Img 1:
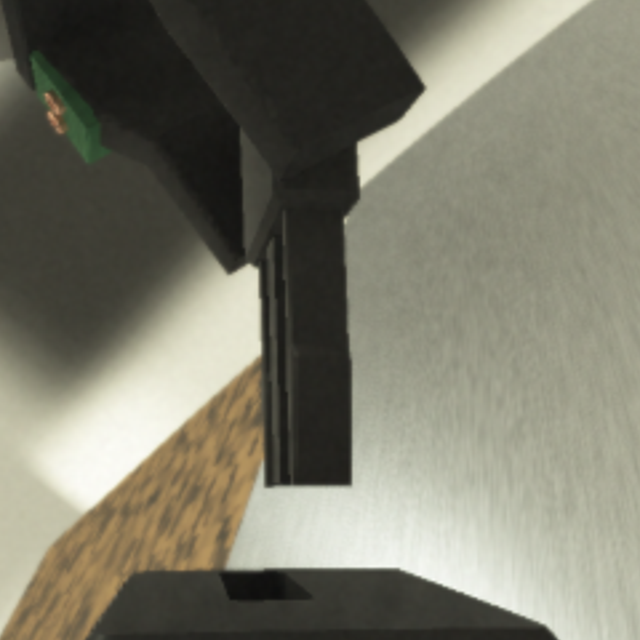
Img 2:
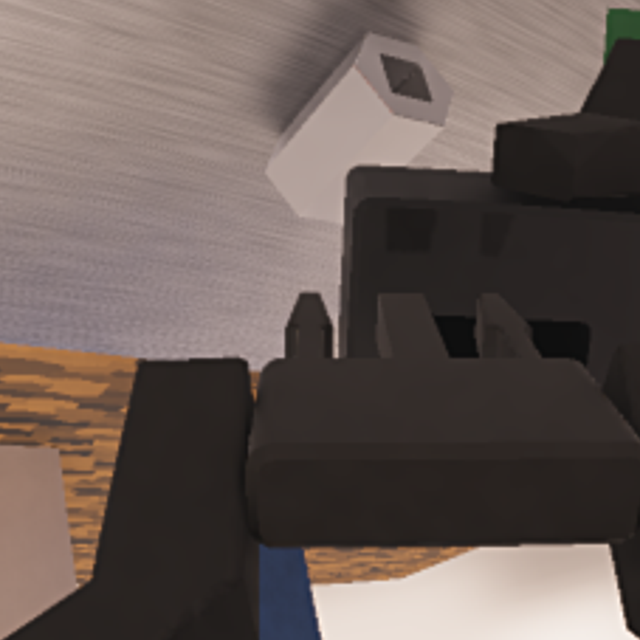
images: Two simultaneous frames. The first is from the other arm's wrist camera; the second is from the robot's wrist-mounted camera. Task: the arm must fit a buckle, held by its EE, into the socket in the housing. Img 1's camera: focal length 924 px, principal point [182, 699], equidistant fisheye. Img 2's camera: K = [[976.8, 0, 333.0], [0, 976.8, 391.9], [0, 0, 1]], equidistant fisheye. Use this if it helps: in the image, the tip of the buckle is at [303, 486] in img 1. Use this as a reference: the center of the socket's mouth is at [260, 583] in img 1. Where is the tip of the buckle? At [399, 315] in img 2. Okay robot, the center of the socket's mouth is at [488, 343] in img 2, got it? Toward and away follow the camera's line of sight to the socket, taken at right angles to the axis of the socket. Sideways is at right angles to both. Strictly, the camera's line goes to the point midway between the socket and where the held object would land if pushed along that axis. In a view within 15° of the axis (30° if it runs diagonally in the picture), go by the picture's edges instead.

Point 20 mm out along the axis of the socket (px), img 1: [256, 388]
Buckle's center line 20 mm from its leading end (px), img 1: [299, 318]
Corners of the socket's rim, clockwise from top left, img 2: [384, 312], [592, 322], [585, 373], [381, 365]
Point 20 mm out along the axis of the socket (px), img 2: [515, 393]
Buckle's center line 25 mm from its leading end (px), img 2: [419, 382]
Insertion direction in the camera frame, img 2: [-0.02, -0.35, 0.94]
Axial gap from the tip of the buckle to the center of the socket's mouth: 10.0 mm
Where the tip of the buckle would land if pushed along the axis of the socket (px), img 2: [393, 295]
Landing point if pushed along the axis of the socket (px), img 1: [304, 571]
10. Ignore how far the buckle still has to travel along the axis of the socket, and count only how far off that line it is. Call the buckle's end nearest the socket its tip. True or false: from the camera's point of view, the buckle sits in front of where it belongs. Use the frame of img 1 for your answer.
False
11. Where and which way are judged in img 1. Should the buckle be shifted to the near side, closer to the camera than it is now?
Yes
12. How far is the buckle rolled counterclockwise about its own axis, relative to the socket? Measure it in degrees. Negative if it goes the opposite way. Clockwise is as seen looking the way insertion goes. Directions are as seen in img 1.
2.1
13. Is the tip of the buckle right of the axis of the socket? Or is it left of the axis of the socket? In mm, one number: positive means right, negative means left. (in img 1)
4.9
